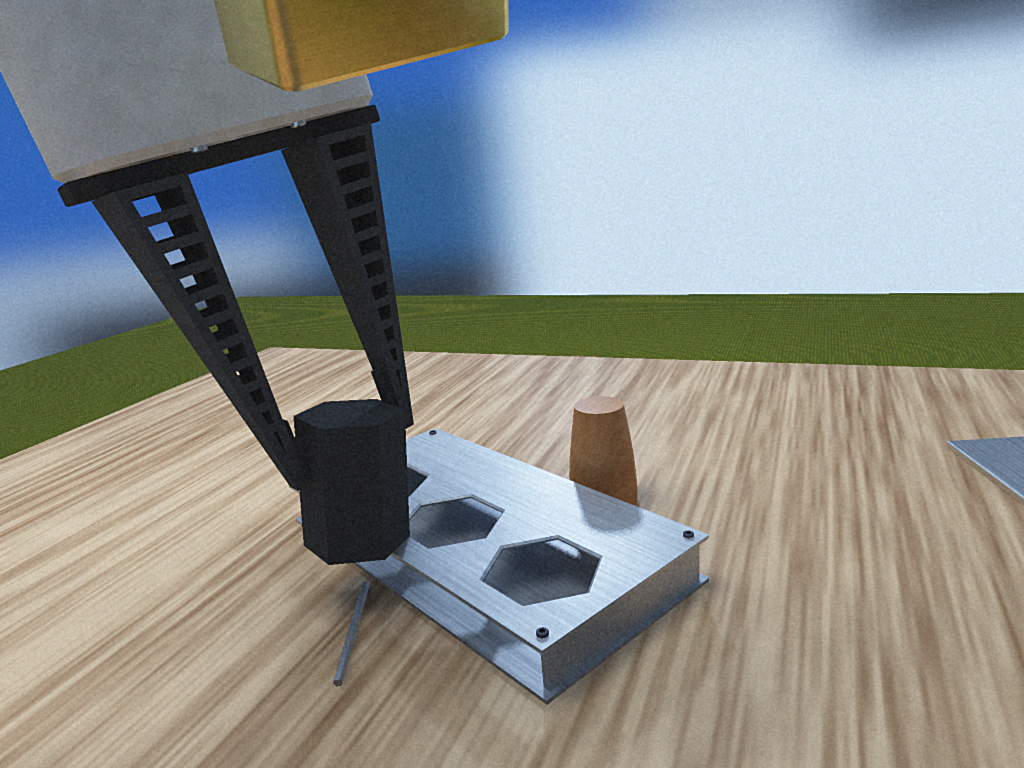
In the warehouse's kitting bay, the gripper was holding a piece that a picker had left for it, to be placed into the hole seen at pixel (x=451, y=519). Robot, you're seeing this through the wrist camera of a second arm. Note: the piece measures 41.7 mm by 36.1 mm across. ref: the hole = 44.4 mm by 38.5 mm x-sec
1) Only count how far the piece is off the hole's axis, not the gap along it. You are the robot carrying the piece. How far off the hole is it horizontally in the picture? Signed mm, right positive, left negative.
-39 mm

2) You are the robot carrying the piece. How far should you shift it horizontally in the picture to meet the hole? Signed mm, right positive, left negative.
+39 mm

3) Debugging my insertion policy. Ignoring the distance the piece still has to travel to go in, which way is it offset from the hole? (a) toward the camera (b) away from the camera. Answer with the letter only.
a

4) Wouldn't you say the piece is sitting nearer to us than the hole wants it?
Yes

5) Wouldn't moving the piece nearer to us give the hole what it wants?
No

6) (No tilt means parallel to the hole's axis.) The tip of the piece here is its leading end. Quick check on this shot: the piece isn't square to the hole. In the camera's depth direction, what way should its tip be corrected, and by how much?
Away from the camera, 2.8°

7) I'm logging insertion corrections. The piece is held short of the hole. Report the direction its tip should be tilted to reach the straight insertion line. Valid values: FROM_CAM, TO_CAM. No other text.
FROM_CAM

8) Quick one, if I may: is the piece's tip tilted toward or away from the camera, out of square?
Toward

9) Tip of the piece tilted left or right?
Left

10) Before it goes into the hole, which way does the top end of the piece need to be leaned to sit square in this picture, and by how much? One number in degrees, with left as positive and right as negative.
5.8°
